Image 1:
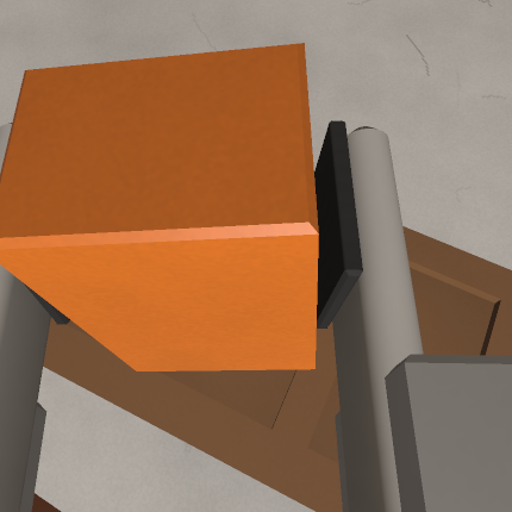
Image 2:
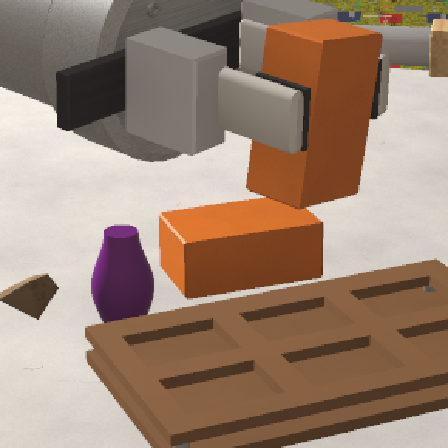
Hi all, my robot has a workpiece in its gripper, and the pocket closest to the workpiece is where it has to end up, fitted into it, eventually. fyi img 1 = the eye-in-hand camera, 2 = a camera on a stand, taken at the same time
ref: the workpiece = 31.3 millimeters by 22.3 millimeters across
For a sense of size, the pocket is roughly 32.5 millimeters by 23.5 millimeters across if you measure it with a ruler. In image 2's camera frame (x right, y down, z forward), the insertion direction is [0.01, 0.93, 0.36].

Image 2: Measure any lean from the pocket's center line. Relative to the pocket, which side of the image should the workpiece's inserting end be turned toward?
Right
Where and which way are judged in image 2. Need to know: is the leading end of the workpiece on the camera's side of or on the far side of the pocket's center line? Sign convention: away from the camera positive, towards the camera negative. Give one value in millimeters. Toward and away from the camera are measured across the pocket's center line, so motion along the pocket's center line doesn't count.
1
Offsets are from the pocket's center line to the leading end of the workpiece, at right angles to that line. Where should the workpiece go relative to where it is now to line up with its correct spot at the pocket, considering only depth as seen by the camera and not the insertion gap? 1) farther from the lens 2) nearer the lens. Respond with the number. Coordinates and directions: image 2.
2
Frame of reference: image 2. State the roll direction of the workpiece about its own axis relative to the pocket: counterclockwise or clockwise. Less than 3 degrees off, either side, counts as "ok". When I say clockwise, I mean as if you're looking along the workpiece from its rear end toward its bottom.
counterclockwise
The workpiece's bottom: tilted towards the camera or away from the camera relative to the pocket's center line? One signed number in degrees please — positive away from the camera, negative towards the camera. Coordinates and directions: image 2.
-4
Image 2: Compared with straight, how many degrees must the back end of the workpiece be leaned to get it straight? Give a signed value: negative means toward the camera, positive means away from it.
-4°
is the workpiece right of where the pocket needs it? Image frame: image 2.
yes
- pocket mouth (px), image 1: (232, 356)
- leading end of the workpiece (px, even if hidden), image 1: (225, 310)
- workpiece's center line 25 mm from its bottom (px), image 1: (201, 255)
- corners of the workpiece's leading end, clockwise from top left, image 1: (151, 261), (303, 255), (310, 365), (142, 368)
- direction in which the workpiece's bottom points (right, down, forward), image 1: [0.15, 0.46, 0.87]
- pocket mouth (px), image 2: (297, 318)
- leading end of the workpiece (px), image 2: (302, 192)
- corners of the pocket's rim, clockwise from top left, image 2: (238, 313), (324, 296), (356, 323), (268, 342)
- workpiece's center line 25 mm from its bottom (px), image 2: (312, 118)
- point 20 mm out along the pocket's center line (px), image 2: (297, 263)
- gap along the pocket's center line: 45 mm
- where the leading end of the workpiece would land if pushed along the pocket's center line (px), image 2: (300, 317)
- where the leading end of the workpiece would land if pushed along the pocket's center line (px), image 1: (226, 354)
